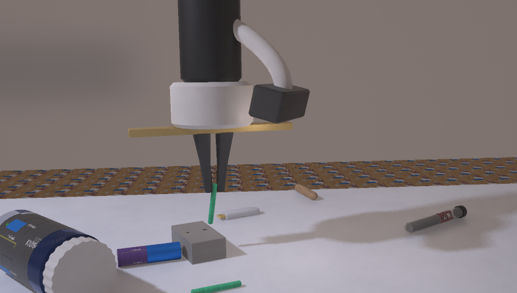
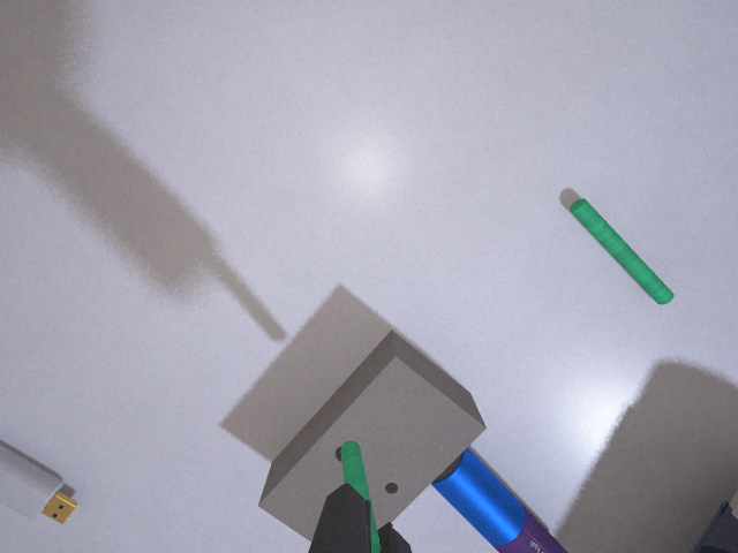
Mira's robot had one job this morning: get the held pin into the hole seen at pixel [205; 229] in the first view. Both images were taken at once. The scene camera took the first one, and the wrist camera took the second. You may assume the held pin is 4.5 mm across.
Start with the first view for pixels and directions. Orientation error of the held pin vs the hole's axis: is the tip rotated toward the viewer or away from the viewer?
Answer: away
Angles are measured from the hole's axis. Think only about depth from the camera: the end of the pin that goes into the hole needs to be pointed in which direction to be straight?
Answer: Toward the camera
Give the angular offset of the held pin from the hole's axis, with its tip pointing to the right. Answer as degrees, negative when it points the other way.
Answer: -7.3
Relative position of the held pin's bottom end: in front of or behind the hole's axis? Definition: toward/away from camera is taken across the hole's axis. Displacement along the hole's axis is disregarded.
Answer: in front
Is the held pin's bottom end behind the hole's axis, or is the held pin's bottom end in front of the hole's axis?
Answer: in front
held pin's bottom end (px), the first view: (210, 223)
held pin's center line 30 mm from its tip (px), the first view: (213, 191)
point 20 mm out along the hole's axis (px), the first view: (204, 207)
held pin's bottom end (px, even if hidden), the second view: (350, 449)
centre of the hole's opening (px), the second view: (344, 454)
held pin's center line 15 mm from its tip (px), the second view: (355, 481)
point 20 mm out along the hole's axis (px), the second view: (339, 515)
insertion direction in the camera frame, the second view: [0.00, -0.24, 0.97]
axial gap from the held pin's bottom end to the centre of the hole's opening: 6.9 mm
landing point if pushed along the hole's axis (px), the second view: (351, 431)
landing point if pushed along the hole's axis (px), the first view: (210, 231)
